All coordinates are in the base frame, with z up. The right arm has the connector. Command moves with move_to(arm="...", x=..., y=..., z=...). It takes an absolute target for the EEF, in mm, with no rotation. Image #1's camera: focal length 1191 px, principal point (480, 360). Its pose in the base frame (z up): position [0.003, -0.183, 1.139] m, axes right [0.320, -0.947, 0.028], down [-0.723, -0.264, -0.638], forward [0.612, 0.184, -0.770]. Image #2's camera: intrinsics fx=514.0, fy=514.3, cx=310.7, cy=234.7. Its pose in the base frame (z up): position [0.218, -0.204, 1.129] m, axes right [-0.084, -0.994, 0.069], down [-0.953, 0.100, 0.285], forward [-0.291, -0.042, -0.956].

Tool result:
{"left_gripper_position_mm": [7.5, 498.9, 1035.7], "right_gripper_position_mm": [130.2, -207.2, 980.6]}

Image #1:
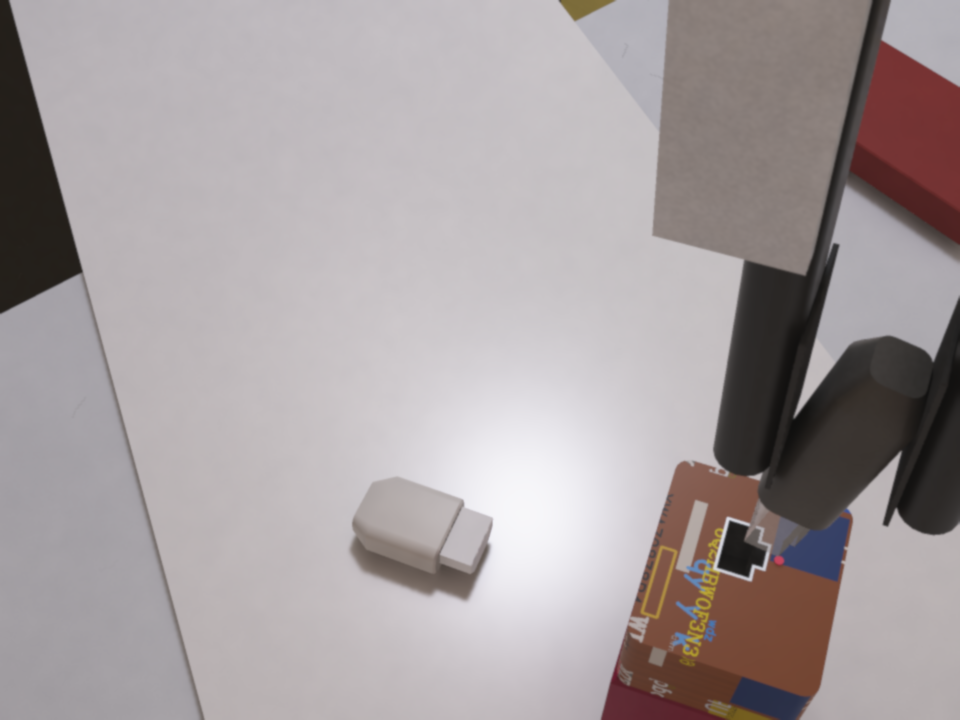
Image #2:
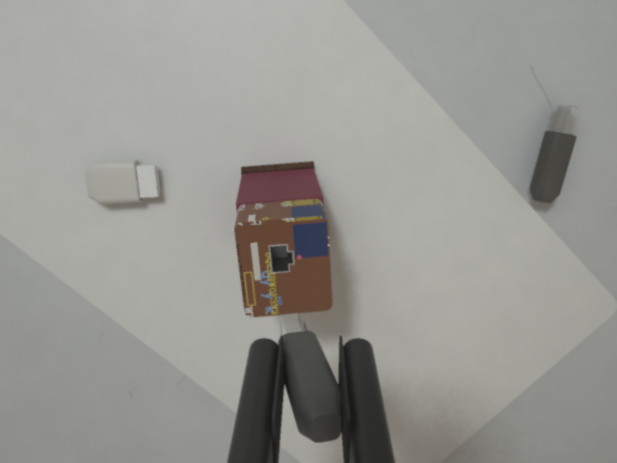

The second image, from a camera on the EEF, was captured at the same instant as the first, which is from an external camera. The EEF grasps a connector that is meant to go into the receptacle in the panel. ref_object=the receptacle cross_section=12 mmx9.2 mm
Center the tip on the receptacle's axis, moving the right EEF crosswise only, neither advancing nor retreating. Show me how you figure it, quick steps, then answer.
Now at [130.2, -207.2, 980.6]
Move by [12.5, 1.7, 1.0]
x: 130.2 + 12.5 = 142.7
y: -207.2 + 1.7 = -205.5
z: 980.6 + 1.0 = 981.6
Answer: move_to(arm="right", x=142.7, y=-205.5, z=981.6)
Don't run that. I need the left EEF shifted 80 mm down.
move_to(arm="left", x=7.5, y=498.9, z=955.7)
